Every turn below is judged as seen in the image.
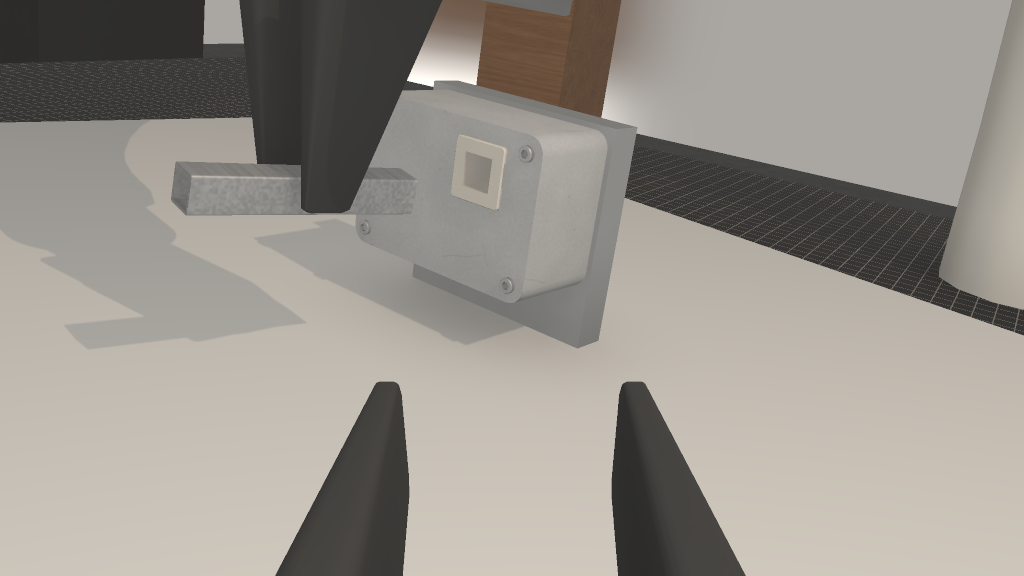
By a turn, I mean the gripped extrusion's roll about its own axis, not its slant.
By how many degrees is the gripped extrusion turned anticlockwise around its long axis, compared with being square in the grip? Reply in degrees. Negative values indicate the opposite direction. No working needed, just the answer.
-6
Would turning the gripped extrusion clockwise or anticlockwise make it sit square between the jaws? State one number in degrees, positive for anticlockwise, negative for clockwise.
+6
